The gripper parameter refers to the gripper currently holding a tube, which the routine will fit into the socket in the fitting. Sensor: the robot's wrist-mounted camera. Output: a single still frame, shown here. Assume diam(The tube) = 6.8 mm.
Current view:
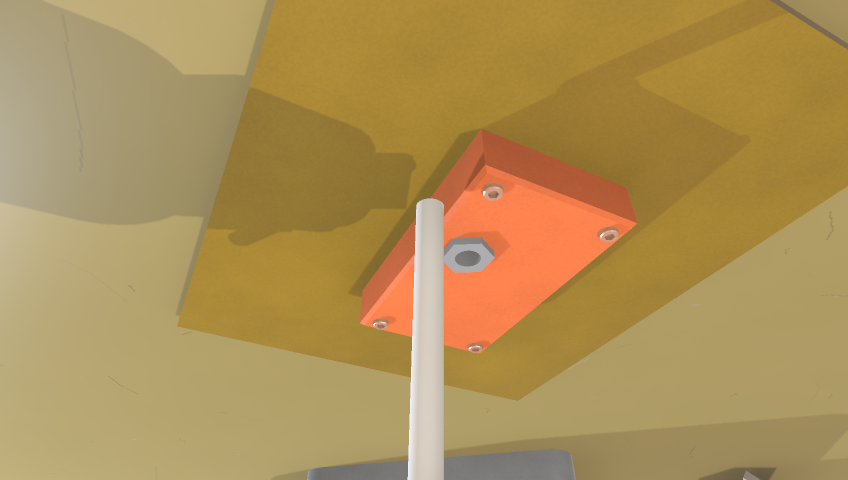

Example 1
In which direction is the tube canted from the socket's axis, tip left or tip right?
Right
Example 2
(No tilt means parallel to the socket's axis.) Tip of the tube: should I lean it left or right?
Left.
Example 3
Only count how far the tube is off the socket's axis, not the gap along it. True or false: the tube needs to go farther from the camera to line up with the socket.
True
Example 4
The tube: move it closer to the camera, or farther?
Farther
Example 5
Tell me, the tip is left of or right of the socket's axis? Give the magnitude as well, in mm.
Left, 9.3 mm
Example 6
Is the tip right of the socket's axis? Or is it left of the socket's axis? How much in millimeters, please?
Left, 9.3 mm
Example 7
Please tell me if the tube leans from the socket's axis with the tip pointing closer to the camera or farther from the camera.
Closer
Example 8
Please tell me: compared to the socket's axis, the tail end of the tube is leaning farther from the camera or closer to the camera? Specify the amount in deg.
Farther, 8°
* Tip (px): (430, 206)
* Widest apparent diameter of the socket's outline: 26 px
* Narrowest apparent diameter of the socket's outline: 16 px
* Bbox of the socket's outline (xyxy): [454, 250, 480, 266]
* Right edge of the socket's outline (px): (480, 258)
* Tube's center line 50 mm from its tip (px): (426, 412)
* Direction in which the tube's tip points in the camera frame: [0.02, -0.85, 0.52]
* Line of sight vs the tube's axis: 55°
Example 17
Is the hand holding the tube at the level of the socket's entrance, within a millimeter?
Yes
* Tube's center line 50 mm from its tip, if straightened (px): (431, 400)
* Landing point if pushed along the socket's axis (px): (430, 204)
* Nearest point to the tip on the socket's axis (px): (467, 260)
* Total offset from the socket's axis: 24.5 mm
